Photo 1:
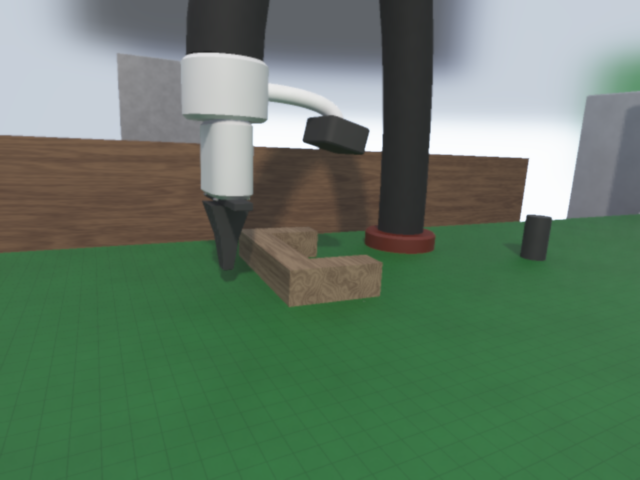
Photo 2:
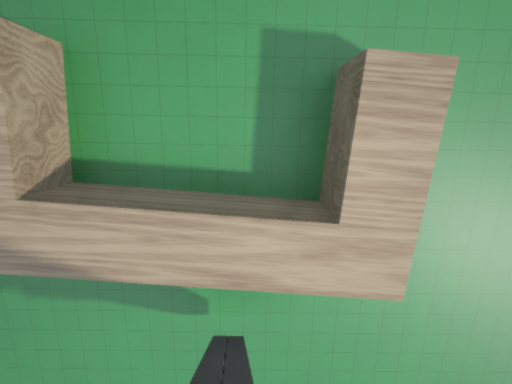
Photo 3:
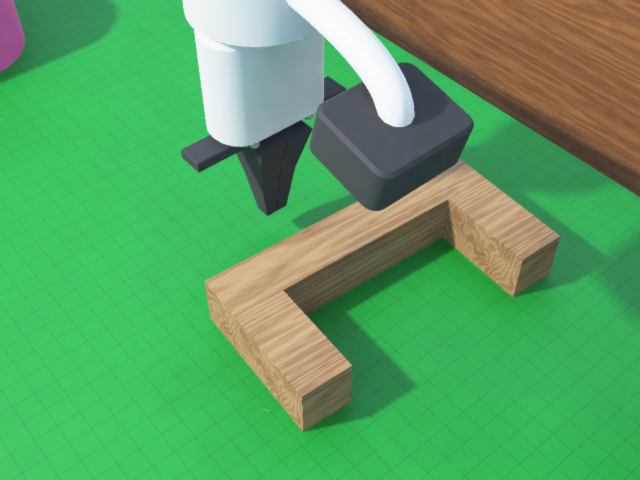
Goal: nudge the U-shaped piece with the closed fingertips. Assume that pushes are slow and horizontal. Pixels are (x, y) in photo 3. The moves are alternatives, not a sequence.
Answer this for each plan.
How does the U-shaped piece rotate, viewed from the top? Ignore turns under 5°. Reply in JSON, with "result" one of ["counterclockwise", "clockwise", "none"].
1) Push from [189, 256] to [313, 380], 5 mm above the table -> {"result": "counterclockwise"}
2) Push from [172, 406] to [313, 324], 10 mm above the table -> {"result": "none"}
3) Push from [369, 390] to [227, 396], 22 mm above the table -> {"result": "clockwise"}
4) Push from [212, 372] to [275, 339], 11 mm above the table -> {"result": "none"}
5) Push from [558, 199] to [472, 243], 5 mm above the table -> {"result": "none"}
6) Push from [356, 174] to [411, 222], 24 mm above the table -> {"result": "clockwise"}
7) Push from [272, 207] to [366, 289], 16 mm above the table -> {"result": "counterclockwise"}
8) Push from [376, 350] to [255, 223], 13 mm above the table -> {"result": "clockwise"}
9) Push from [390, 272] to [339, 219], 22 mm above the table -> {"result": "none"}
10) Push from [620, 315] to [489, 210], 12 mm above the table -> {"result": "counterclockwise"}
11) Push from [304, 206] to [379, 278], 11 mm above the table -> {"result": "none"}
